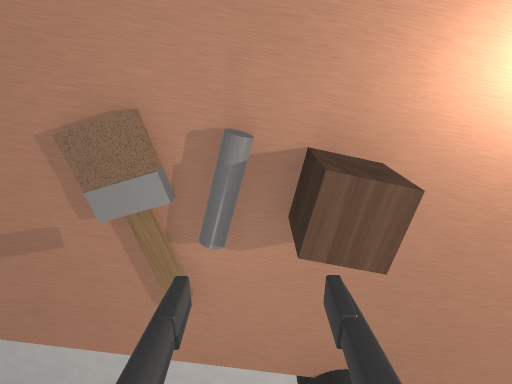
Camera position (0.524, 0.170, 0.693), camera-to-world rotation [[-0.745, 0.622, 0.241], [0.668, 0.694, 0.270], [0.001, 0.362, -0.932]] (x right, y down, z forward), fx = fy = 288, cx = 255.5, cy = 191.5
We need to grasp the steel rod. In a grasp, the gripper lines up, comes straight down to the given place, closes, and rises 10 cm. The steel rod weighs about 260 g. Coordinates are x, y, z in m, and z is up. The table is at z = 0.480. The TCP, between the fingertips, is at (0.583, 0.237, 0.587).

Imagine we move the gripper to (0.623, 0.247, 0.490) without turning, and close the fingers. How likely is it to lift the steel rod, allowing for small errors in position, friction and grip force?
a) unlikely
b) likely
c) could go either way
c
